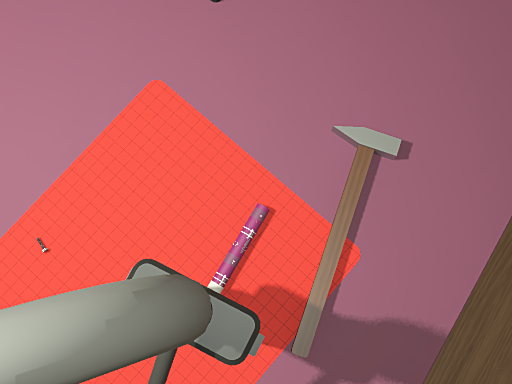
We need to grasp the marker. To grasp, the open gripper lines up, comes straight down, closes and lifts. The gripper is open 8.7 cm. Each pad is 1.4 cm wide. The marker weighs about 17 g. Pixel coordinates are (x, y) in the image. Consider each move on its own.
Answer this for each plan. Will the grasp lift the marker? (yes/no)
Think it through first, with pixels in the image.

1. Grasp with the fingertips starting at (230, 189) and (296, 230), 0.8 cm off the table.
Way in: clear.
The fingers overlap it by 0.8 cm from their tips.
Width at the pads: 1.5 cm
Once gripped, the pads press on it about 5° from head-on.
Weight: about 17 g
Center of mass: (231, 260), 6.7 cm horizontally from the middle of where it's gripped
The pads can hold that.
Answer: yes

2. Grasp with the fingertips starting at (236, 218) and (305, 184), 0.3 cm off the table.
Way in: clear.
The fingers overlap it by 1.3 cm from their tips.
They only catch its edge, so the first finger pushes it aside.
Answer: no

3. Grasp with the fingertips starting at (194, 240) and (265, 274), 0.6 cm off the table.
Way in: clear.
The fingers overlap it by 1.1 cm from their tips.
Width at the pads: 1.6 cm
Once gripped, the pads press on it head-on.
Weight: about 17 g
Center of mass: (231, 260), 0.3 cm horizontally from the middle of where it's gripped
The pads can hold that.
Answer: yes

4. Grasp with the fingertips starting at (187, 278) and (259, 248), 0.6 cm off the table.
Way in: clear.
The fingers overlap it by 1.0 cm from their tips.
Width at the pads: 3.9 cm
Once gripped, the pads press on it head-on.
Weight: about 17 g
Center of mass: (231, 260), 0.2 cm horizontally from the middle of where it's gripped
The pads can hold that.
Answer: yes

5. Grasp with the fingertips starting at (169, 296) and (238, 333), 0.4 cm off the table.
Way in: clear.
The fingers overlap it by 1.3 cm from their tips.
Width at the pads: 1.5 cm
Once gripped, the pads press on it head-on.
Weight: about 17 g
Center of mass: (231, 260), 6.6 cm horizontally from the middle of where it's gripped
The pads can hold that.
Answer: yes

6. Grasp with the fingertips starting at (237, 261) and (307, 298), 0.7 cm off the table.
Way in: a finger hits the marker at (235, 253).
Answer: no
